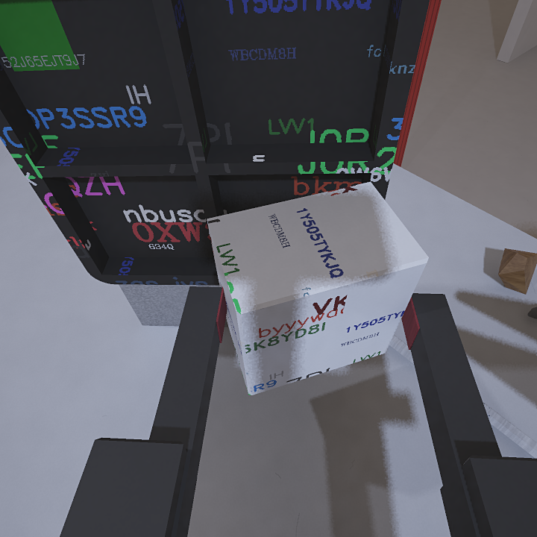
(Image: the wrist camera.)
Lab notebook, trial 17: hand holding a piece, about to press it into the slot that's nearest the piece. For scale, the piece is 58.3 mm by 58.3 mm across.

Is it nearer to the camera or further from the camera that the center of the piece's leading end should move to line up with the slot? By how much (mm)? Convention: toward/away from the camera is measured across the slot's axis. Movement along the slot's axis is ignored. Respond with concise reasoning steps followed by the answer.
Leading end at (289, 254), slot at (289, 232)
Gap along the axis ≈ 15.9 mm
Pushed straight in, it lands at (289, 226)
Its miss has a component of 5.4 px nearer to the camera
Scale that way ≈ 1.69 px/mm
Offset = 5.4 / 1.69 = 3.2 mm
Final answer: 3.2 mm further

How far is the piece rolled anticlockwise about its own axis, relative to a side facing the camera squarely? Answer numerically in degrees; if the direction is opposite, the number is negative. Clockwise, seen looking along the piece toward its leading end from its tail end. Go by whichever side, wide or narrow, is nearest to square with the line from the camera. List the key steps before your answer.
Across its leading end, its midline runs from (219, 272) to (354, 238)
Square to the camera, that would run from (225, 285) to (354, 224)
So it's rolled about 18° clockwise
Final answer: -18

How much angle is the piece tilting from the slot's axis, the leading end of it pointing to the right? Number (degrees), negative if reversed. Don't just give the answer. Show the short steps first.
Leading end at (289, 254)
30 mm back along its center line: (317, 316)
If it were straight, that would be at (287, 319)
The difference has a component of 30.5 px to the right
At about 2.88 px/mm, that's 30.5 / 2.88 = 10.6 mm
Its tail end leans asin(10.6 / 30) = 21° that way, so its leading end points to the left
Final answer: -21

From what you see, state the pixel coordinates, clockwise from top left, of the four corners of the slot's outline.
(208, 175), (371, 173), (353, 276), (229, 275)

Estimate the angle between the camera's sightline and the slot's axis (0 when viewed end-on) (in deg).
45

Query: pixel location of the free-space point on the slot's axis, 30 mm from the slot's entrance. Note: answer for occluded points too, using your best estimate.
(288, 288)
